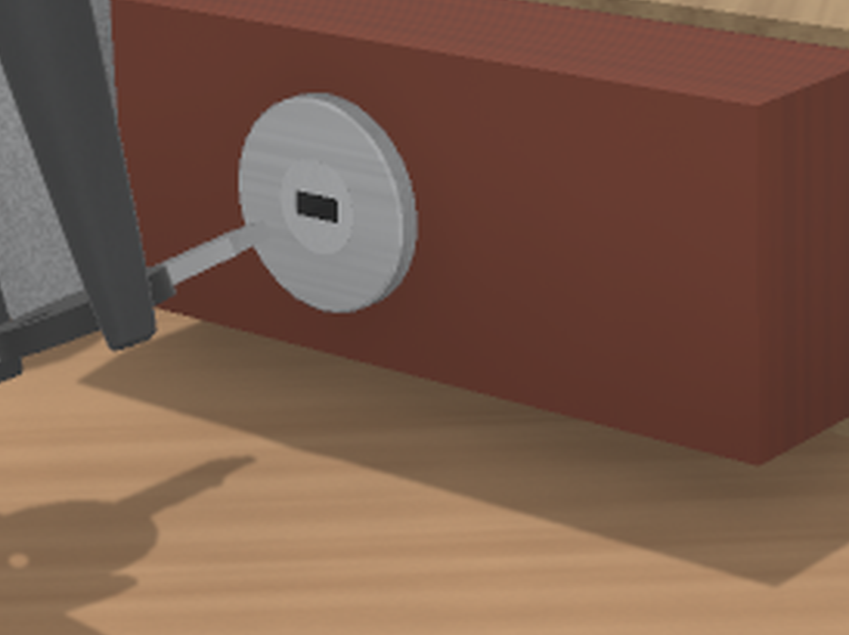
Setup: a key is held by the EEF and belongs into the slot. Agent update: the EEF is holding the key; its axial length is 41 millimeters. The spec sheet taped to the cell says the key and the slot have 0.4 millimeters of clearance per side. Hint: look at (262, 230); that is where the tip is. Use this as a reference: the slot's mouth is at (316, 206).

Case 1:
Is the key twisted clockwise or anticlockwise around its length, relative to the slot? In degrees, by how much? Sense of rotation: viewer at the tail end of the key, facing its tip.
anticlockwise, 21.5°

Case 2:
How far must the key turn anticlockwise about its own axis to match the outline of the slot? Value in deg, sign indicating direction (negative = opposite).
-21.5

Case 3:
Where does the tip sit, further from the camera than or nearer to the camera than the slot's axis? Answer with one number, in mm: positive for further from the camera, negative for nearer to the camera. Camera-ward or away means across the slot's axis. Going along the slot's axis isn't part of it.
+0.6

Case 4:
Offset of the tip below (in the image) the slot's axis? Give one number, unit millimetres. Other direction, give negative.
+0.4

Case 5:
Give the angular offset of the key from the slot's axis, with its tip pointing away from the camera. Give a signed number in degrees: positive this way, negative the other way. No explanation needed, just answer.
-1.1

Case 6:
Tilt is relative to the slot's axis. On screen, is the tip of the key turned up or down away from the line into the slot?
up
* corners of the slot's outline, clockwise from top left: (295, 190), (337, 199), (338, 223), (296, 214)
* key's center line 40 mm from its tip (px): (17, 342)
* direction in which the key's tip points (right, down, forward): [0.64, -0.30, 0.71]
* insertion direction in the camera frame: [0.65, -0.24, 0.73]
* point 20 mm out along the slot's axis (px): (202, 248)
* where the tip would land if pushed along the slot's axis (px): (314, 211)
